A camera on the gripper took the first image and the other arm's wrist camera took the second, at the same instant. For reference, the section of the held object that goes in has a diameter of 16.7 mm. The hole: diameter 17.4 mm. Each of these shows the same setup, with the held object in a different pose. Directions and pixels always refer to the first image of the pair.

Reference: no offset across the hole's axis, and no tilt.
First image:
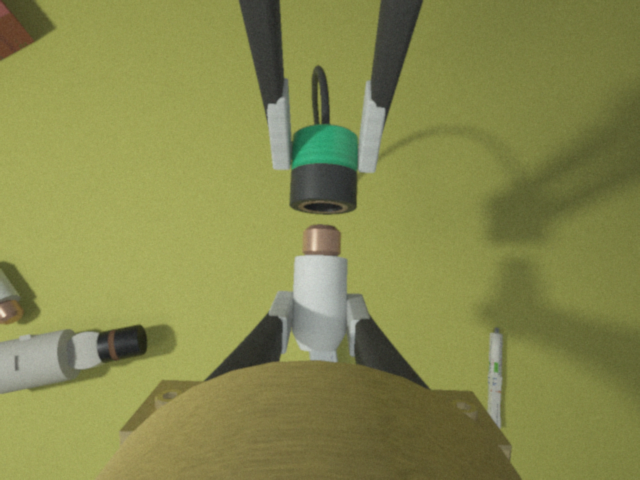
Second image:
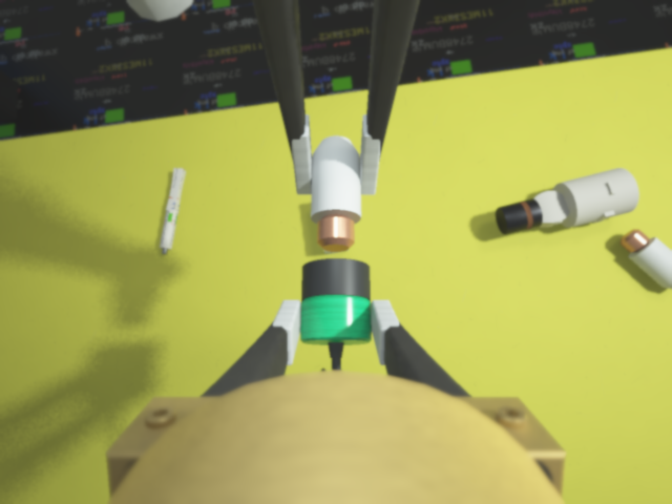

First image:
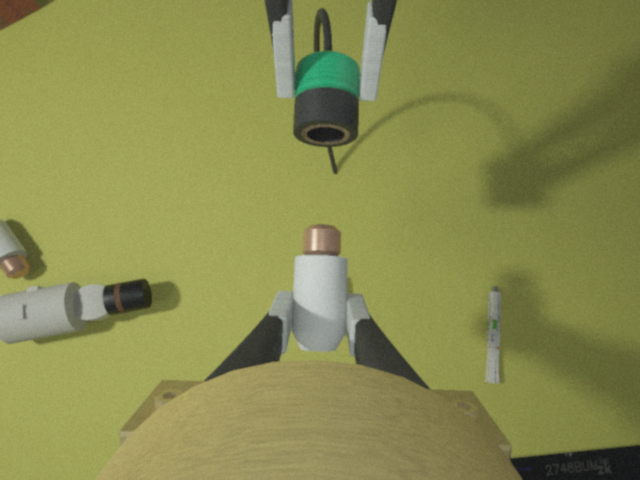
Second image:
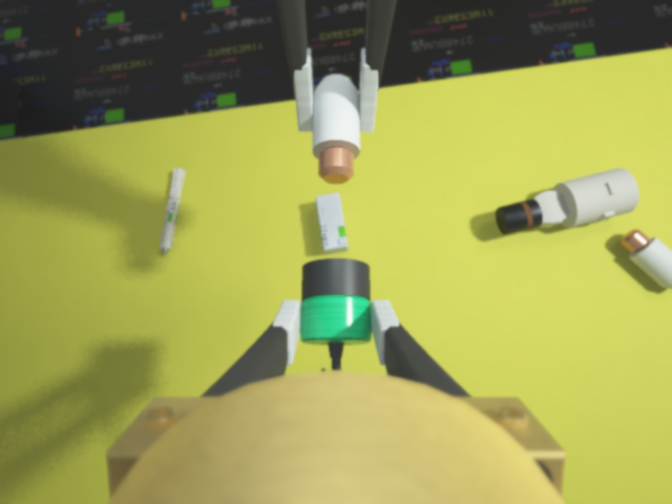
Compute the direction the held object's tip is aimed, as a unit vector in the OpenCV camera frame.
[0.03, -0.99, 0.17]

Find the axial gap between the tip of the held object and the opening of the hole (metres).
0.0423 m

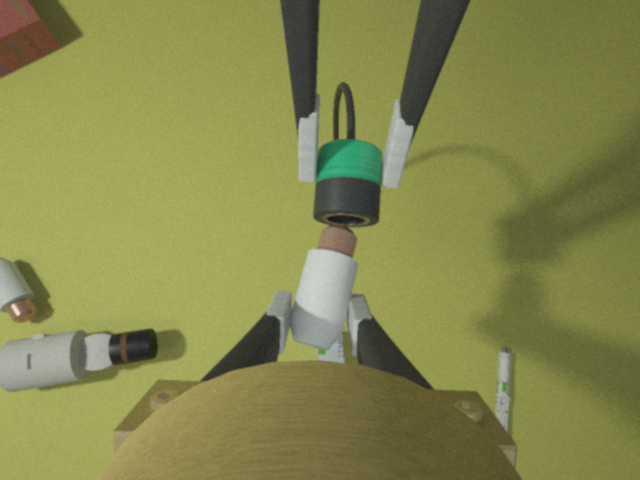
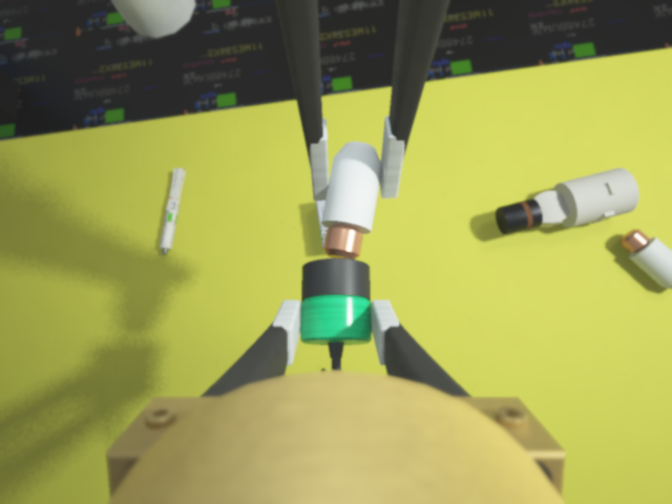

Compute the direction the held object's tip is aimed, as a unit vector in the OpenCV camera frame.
[0.25, -0.92, 0.31]

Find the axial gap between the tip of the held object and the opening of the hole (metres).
0.0044 m

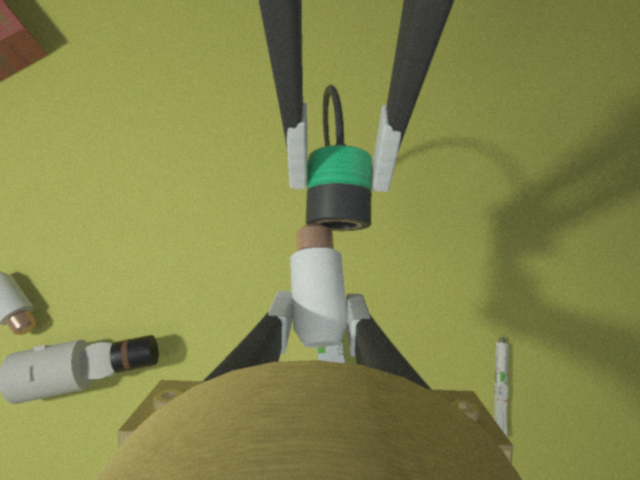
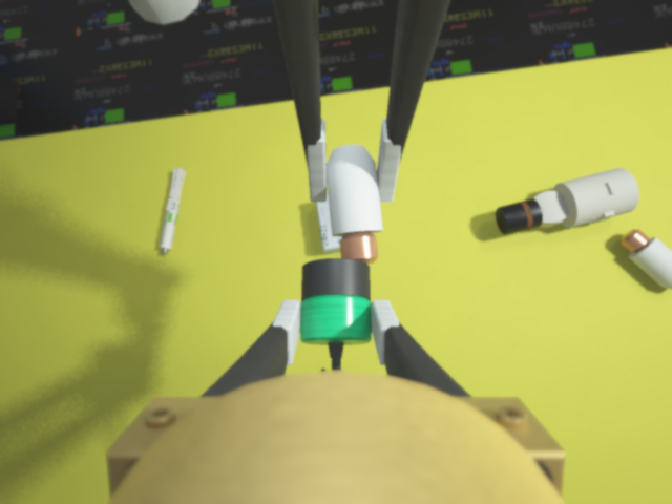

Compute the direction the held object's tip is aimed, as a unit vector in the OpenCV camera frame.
[-0.07, -0.92, 0.39]

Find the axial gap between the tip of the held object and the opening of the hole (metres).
0.0016 m
